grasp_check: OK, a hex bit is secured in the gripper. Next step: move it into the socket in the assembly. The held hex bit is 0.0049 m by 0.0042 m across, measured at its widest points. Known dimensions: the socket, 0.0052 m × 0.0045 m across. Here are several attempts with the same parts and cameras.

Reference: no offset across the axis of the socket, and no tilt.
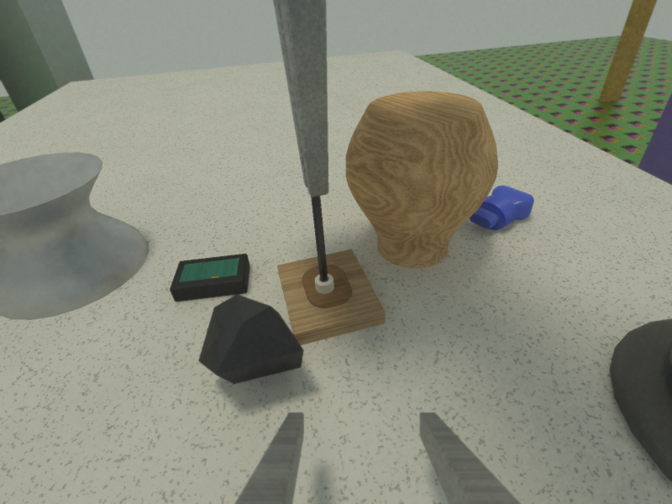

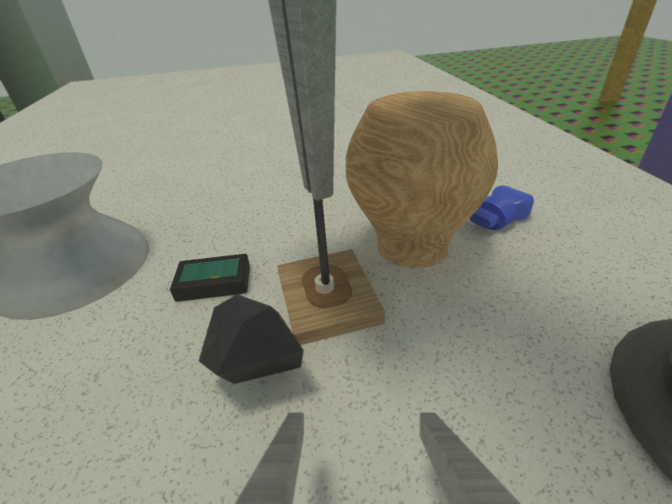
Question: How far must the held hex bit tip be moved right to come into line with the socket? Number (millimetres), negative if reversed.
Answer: -0.9
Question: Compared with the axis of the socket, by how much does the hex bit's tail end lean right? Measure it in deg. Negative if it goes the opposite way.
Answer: 0
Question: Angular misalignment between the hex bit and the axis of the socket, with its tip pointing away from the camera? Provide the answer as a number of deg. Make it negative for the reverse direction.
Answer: 0
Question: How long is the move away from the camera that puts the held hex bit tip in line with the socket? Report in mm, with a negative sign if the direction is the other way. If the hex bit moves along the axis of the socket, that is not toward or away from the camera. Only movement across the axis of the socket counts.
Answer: 3.7
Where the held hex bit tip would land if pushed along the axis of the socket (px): (326, 282)

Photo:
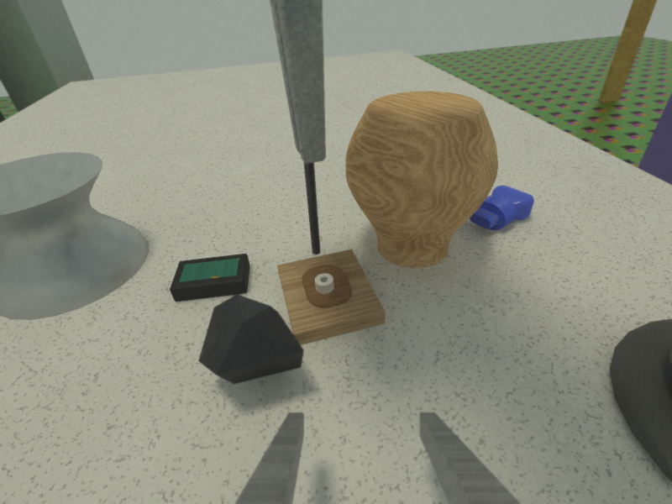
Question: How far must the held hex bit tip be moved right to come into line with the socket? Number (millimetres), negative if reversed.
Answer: 2.6
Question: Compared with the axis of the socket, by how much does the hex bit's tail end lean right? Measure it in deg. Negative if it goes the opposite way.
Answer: 1
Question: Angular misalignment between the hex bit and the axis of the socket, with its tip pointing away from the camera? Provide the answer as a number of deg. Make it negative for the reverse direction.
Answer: 9
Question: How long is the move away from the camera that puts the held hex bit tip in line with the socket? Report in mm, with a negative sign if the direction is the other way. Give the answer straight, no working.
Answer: 9.5
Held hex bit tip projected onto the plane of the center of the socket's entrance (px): (320, 290)

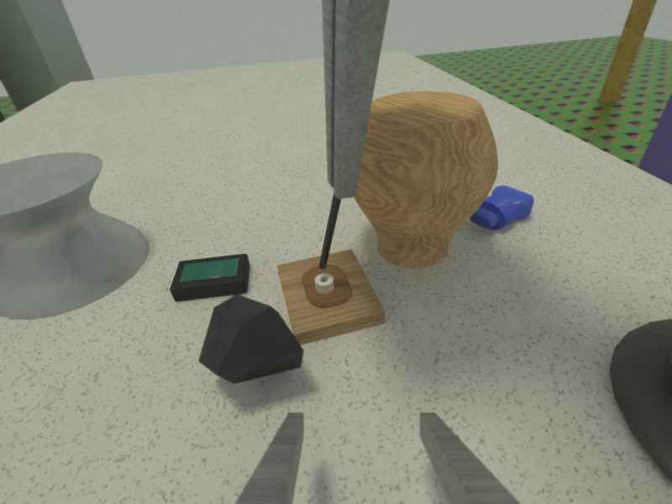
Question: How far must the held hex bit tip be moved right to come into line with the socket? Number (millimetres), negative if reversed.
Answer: 0.2
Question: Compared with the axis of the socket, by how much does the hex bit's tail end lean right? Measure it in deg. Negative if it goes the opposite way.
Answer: 12
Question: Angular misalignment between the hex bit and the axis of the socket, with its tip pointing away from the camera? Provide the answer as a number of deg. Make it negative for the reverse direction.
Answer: 12
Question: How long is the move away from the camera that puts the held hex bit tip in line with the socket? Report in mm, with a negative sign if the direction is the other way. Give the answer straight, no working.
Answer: -3.9
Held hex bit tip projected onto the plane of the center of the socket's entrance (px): (323, 274)

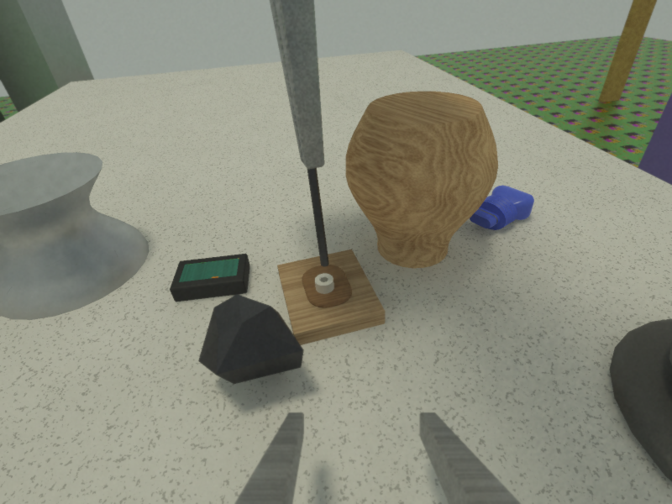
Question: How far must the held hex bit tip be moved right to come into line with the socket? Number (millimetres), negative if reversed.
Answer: -1.4
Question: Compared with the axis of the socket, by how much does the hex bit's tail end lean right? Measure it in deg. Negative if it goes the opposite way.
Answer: -2
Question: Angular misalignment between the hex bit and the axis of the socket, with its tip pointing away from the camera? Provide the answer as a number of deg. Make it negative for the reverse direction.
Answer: -8
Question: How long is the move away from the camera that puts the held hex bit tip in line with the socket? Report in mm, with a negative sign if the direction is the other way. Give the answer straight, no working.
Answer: 0.8
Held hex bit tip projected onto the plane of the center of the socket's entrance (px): (326, 279)

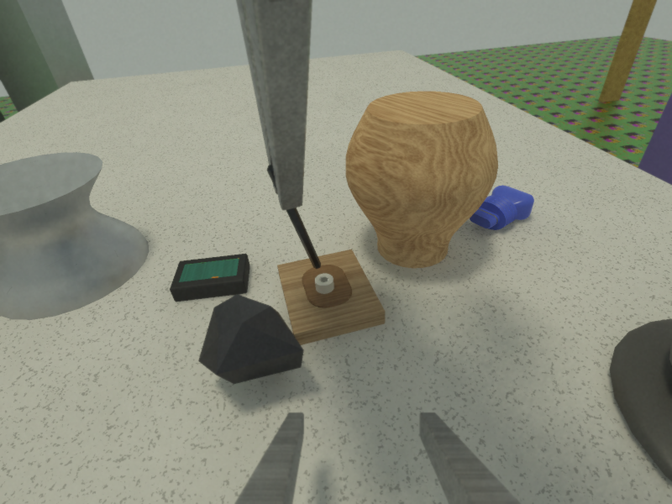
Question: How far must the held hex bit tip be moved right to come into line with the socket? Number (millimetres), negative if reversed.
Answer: 3.0
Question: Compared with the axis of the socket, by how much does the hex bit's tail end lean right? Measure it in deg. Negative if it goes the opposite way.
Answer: -10
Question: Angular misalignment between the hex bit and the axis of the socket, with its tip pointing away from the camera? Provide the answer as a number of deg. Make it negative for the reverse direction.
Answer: 18
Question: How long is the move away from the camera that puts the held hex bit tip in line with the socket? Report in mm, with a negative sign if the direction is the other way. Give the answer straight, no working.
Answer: 0.0
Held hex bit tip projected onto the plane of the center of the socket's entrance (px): (318, 279)

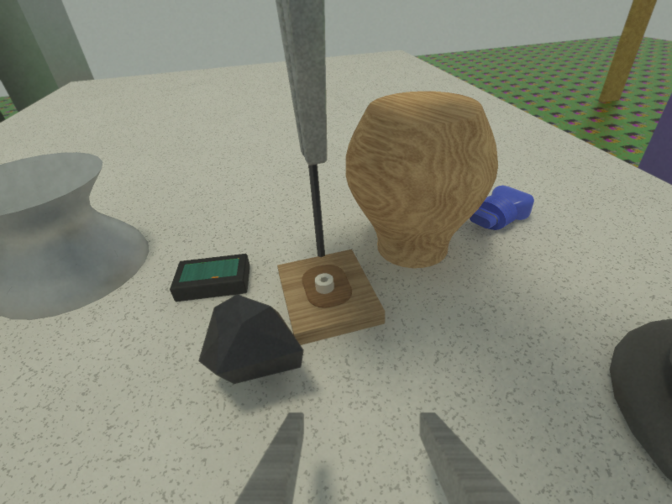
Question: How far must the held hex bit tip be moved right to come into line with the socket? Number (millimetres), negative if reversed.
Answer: 0.1
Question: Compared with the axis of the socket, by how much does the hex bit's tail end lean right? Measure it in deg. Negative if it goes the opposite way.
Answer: 0
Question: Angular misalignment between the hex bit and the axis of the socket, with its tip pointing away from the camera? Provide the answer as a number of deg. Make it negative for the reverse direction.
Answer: 2
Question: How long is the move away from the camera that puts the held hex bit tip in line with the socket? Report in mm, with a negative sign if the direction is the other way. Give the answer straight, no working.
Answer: -0.1
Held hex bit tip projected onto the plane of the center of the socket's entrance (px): (323, 278)

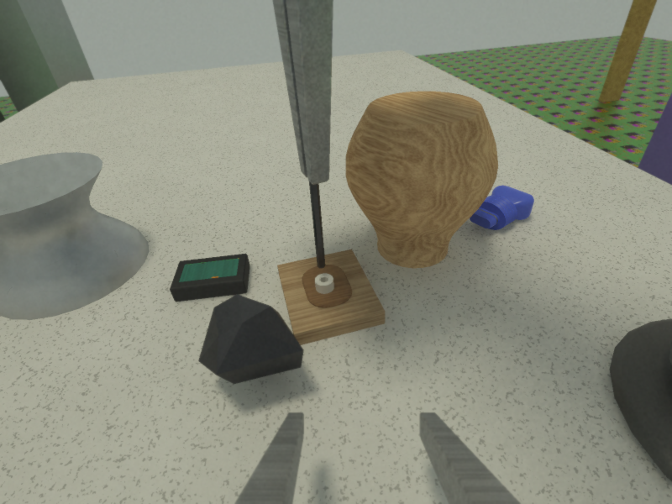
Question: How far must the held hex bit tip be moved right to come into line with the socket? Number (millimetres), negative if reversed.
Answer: 0.8
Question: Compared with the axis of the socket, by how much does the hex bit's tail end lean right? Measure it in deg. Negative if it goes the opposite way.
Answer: 1
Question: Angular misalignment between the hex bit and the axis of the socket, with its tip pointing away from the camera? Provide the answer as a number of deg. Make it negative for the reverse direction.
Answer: 3
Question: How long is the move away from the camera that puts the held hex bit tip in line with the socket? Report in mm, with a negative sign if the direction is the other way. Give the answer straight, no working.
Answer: -4.5
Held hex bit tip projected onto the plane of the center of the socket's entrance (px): (322, 274)
